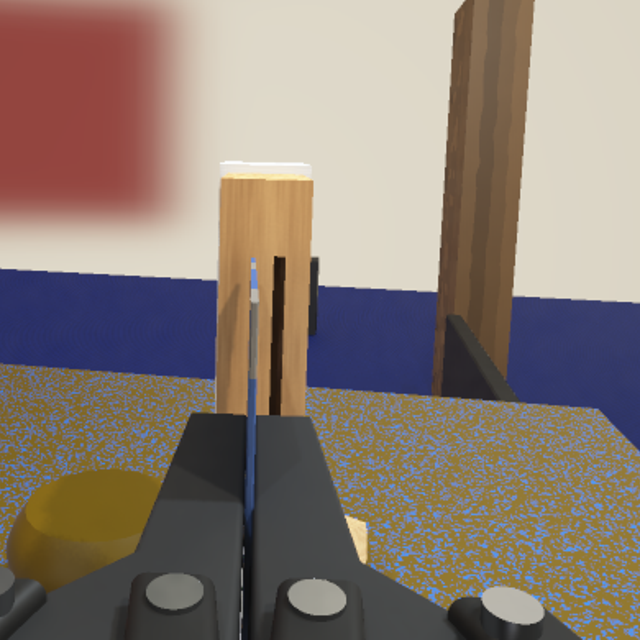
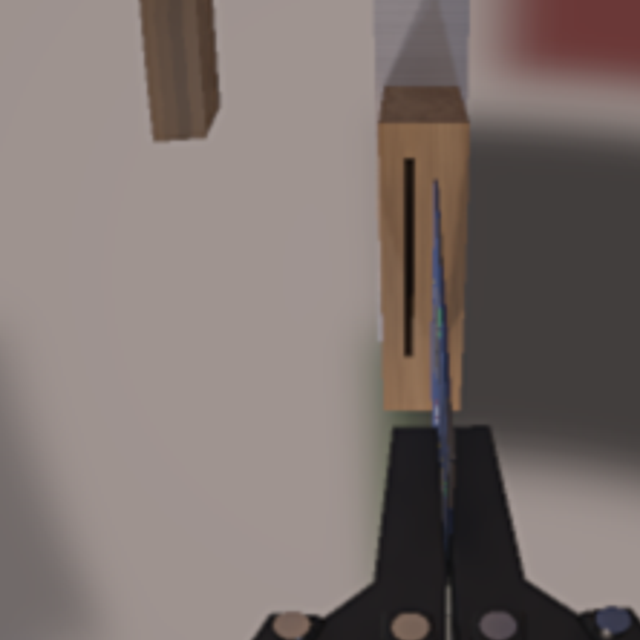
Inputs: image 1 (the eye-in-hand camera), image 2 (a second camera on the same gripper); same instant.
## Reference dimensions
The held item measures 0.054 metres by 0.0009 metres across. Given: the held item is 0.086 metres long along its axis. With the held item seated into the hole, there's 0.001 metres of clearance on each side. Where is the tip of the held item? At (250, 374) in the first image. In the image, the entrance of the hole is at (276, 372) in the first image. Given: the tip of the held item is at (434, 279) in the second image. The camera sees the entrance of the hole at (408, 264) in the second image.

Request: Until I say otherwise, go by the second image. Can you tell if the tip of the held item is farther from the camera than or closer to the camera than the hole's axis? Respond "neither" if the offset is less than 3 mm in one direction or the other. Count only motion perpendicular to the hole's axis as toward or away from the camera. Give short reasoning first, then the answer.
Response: The second image: tip at (434, 279), hole at (408, 264)
The first image: tip at (250, 374), hole at (276, 372)
Let g be the gap along the axis, d the offset away from the second image's camera, and s the offset to the right in the second image
s ≈ 6.2 mm
In the second image it looks 3.6 mm out along the axis: 0.44 g + 0.9 d - 0.03 s = 3.6
In the first image it looks 0.1 mm out along the axis: 0.31 g - 0.95 d - 0.07 s = 0.1
Solving: g = 5.8 mm, d = 1.3 mm
Final answer: neither

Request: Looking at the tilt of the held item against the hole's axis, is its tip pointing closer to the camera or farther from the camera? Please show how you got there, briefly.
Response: If it were straight, the held item would be seen about 27° from end-on
It's seen about 33° from end-on
Its back end leans 33 - 27 = 6° farther from the camera, so its tip points closer to the camera
Final answer: Closer

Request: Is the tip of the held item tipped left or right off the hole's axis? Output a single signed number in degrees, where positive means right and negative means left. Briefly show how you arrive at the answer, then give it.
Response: Tip at (434, 279)
50 mm back along its center line: (439, 420)
If it were straight, that would be at (442, 400)
The difference has a component of 2.6 px left
At about 5.29 px/mm, that's 2.6 / 5.29 = 0.5 mm
Its back end leans asin(0.5 / 50) = 1° that way, so its tip points right
Final answer: 1
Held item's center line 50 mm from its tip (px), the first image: (249, 443)
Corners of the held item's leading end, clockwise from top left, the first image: (251, 263), (255, 263), (248, 484), (245, 483)
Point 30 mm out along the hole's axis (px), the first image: (280, 419)
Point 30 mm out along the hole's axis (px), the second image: (408, 325)
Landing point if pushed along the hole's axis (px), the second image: (433, 268)
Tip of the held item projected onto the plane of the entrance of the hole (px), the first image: (250, 366)

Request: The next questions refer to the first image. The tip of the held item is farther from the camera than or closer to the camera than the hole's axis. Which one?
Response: Closer

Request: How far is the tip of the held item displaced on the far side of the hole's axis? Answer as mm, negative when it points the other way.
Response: -1.5
